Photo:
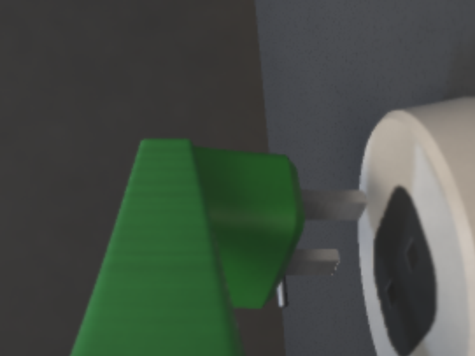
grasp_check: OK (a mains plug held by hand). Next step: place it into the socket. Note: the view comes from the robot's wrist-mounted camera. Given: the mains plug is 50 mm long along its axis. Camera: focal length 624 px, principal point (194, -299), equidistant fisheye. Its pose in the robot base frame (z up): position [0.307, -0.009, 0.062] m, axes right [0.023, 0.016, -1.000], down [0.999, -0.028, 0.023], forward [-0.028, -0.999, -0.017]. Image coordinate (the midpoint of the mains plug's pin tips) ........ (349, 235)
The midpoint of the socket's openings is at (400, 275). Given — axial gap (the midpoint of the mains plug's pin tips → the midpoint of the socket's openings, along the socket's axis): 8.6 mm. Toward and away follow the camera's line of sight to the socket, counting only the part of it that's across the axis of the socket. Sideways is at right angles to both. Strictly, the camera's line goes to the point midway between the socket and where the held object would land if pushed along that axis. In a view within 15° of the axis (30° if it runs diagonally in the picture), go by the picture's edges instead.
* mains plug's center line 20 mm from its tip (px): (264, 233)
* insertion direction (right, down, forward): [1.00, -0.02, 0.02]
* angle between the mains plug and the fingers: 92°
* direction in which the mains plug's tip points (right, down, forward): [0.99, 0.16, -0.02]
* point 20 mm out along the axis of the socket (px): (309, 290)
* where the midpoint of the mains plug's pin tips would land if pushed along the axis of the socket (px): (385, 229)
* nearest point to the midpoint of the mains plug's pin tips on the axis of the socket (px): (362, 283)
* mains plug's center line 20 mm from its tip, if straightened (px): (262, 245)
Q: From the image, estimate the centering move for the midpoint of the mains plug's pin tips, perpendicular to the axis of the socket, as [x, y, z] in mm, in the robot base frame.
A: [2.1, 14.4, 0.0]
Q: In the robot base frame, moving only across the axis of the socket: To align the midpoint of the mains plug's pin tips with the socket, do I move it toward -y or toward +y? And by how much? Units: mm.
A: +y, 14.4 mm
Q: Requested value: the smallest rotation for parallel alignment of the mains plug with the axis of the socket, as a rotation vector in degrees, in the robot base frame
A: [-2, 11, 0]
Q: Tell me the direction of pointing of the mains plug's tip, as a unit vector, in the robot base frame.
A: [0.18, 0.03, -0.98]
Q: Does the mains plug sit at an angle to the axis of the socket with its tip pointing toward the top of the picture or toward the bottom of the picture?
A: down
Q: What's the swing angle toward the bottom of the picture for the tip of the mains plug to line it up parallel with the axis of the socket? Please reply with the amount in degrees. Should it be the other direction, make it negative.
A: -8
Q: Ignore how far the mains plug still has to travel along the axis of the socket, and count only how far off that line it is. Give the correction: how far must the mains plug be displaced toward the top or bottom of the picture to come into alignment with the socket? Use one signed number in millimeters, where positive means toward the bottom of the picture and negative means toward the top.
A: +12.5 mm
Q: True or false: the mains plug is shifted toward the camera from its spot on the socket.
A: False
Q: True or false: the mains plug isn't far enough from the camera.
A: False
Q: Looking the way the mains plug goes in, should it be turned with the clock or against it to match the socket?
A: With it
